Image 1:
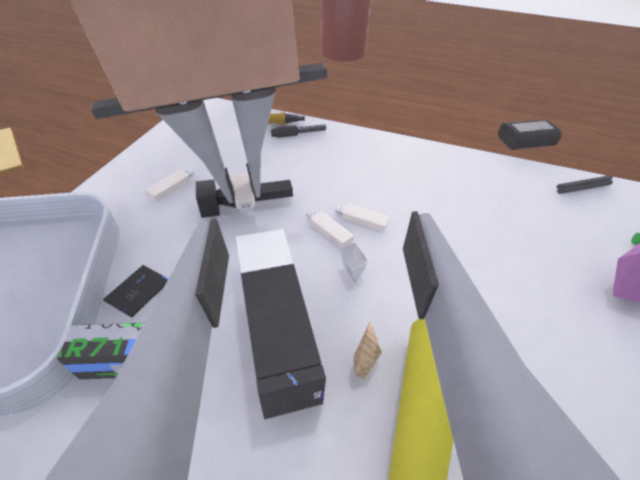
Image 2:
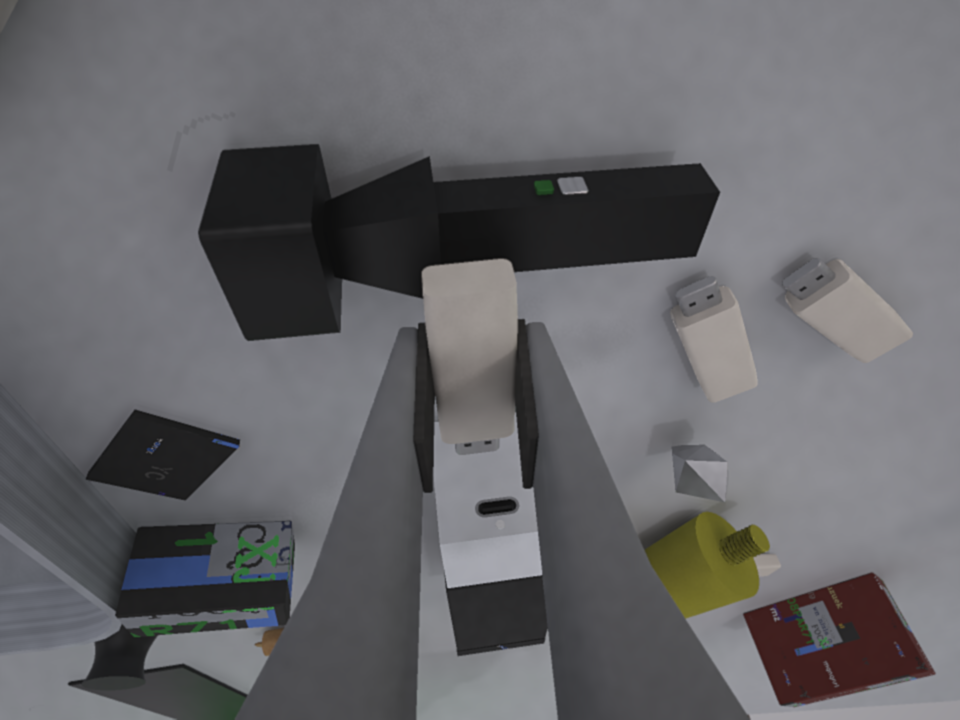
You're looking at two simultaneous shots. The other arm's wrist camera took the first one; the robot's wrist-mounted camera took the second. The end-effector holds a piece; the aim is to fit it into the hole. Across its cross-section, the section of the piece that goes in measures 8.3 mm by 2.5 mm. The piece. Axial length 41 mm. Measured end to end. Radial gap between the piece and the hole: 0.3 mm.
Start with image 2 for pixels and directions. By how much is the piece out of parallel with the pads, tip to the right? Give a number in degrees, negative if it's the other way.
1
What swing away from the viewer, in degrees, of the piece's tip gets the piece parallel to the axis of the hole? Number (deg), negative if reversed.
3
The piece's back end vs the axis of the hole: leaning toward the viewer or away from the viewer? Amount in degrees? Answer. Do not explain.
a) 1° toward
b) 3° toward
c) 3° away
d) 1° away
c
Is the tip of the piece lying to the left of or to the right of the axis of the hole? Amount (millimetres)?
left, 3.9 mm
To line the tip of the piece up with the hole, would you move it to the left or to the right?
right
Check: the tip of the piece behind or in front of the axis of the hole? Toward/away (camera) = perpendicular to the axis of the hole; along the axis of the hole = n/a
in front
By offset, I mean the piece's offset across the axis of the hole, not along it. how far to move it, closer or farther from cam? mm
farther, 1.6 mm
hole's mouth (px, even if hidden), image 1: (259, 240)
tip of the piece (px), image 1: (246, 210)
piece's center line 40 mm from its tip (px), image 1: (240, 177)
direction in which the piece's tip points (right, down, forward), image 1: [0.26, 0.68, -0.69]
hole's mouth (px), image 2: (497, 506)
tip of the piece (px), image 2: (477, 448)
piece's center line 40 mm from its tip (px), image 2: (468, 283)
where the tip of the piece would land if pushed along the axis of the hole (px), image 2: (479, 513)
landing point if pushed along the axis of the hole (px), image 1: (252, 240)
